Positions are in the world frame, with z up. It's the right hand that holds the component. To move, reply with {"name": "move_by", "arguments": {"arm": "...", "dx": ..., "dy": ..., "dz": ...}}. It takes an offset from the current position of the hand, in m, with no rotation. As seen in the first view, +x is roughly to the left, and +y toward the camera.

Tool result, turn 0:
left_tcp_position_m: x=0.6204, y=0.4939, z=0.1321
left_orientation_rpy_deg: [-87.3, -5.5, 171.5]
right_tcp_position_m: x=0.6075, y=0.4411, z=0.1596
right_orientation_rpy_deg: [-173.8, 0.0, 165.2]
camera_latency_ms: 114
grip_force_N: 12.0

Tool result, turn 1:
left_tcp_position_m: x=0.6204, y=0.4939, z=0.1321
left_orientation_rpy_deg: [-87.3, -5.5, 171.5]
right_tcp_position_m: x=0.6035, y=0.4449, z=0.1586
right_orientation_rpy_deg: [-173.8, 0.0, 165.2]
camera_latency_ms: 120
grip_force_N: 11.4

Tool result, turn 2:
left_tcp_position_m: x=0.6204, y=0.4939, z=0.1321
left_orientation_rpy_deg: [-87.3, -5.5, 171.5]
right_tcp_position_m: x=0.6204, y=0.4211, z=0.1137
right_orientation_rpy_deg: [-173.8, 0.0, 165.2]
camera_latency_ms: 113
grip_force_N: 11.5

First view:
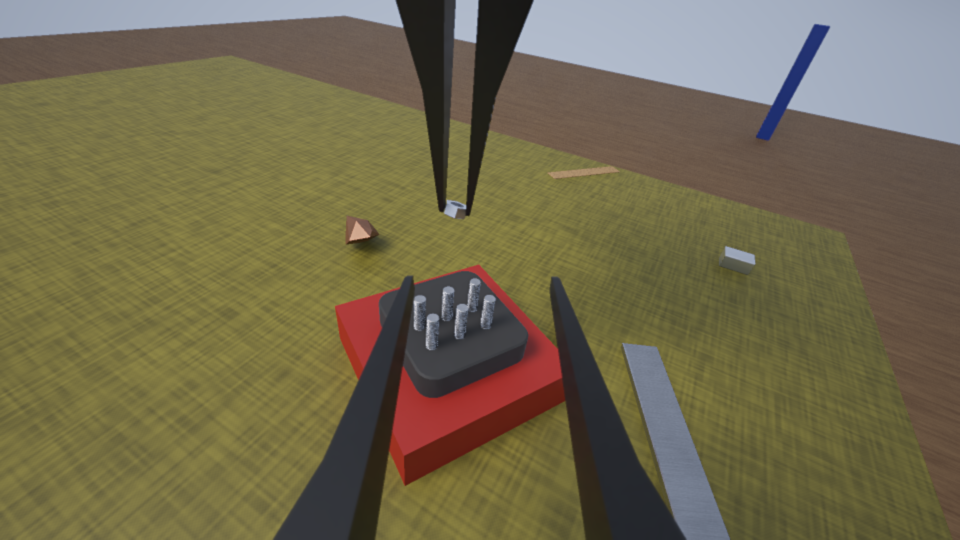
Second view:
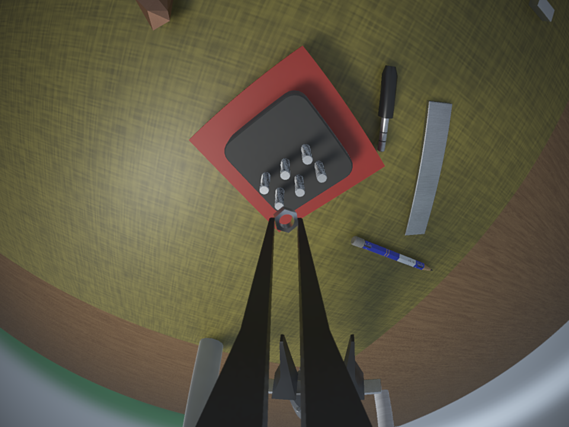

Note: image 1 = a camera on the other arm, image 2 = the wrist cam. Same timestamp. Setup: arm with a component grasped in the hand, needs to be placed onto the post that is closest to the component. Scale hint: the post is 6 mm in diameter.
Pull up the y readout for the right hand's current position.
0.4211
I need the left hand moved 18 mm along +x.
{"name": "move_by", "arguments": {"arm": "left", "dx": 0.0180, "dy": 0.0000, "dz": 0.0000}}
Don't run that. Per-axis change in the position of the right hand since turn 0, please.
x=0.0129, y=-0.0200, z=-0.0459
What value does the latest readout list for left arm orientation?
[-87.3, -5.5, 171.5]
